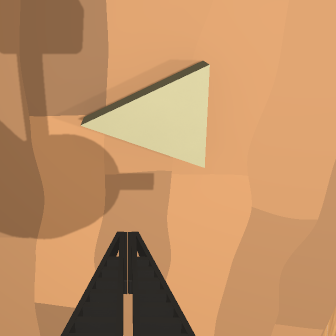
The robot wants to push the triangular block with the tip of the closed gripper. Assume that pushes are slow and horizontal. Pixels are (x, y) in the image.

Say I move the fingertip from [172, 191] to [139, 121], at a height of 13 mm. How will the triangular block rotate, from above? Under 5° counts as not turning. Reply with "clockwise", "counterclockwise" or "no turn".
clockwise
